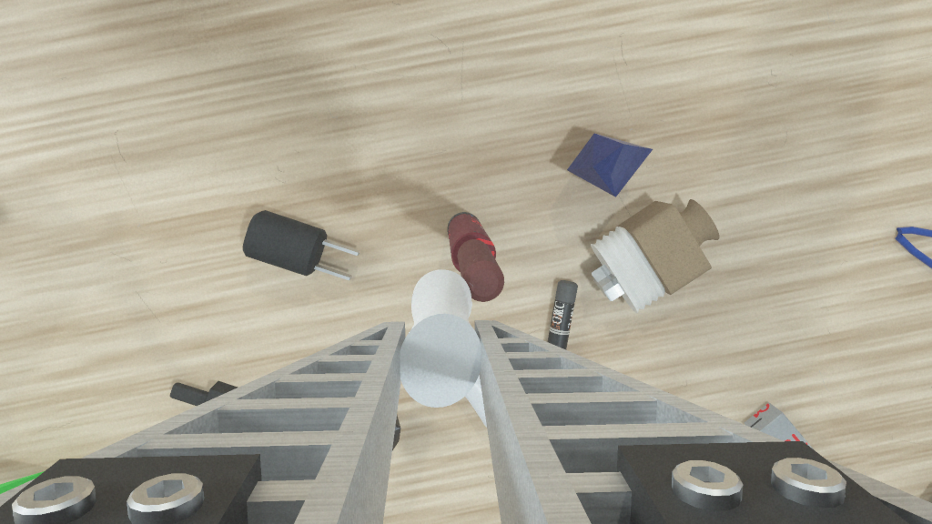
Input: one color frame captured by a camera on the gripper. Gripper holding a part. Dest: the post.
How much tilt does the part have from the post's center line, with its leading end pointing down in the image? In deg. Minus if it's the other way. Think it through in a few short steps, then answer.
Leading end at x=441, y=297
50 mm back along its center line: x=440, y=352
If it were straight, that would be at x=443, y=353
The difference has a component of 0.8 px up in the image
At about 4.74 px/mm, that's 0.8 / 4.74 = 0.2 mm
Its rear end leans asin(0.2 / 50) = 0° that way
Final answer: 0

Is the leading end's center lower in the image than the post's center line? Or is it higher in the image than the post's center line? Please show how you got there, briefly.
Leading end at x=441, y=297, post at x=484, y=282
Gap along the axis ≈ 0.2 mm
Pushed straight on, it lands at x=441, y=297
Its miss has a component of 14.4 px down in the image
Scale that way ≈ 3.44 px/mm
Offset = 14.4 / 3.44 = 4.2 mm
Final answer: lower

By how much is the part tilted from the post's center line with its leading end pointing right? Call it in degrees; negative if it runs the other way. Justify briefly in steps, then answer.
Leading end at x=441, y=297
50 mm back along its center line: x=440, y=352
If it were straight, that would be at x=443, y=353
The difference has a component of 2.5 px left
At about 4.95 px/mm, that's 2.5 / 4.95 = 0.5 mm
Its rear end leans asin(0.5 / 50) = 1° that way, so its leading end points right
Final answer: 1

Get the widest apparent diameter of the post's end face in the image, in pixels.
28

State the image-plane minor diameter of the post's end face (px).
28

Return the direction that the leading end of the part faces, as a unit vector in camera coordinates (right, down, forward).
[-0.03, -0.17, 0.99]

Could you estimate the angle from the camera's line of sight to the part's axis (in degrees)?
13

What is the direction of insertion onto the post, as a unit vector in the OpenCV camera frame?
[-0.05, -0.17, 0.98]
